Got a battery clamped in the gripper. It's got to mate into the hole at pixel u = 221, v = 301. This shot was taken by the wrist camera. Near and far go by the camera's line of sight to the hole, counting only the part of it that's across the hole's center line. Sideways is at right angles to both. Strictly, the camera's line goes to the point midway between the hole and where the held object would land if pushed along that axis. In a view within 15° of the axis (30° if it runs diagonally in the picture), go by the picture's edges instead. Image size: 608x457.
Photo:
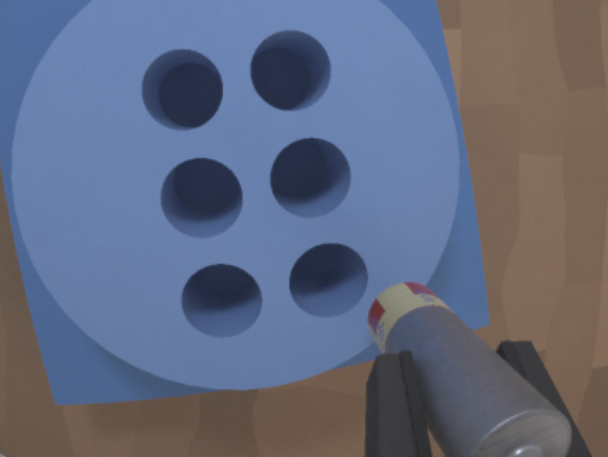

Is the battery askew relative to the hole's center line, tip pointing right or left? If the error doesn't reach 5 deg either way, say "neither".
neither
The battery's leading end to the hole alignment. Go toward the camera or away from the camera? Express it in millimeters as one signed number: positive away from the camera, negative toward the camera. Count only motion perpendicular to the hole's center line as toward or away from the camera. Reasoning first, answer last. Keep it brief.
Tip at [403, 315], hole at [221, 301]
Gap along the axis ≈ 11.0 mm
Pushed straight in, it lands at [390, 302]
Its miss has a component of 68.4 px away from the camera
Scale that way ≈ 3.49 px/mm
Offset = 68.4 / 3.49 = 19.6 mm
=> -19.6
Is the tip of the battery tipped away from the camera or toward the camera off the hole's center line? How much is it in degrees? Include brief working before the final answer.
Tip at [403, 315]
50 mm back along its center line: [483, 414]
If it were straight, that would be at [486, 403]
The difference has a component of 8.6 px away from the camera
At about 4.28 px/mm, that's 8.6 / 4.28 = 2.0 mm
Its rear end leans asin(2.0 / 50) = 2° that way, so its tip points toward the camera
=> 2 deg toward
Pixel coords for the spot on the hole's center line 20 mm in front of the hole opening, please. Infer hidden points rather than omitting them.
[221, 328]
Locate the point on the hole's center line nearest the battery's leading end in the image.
[221, 315]
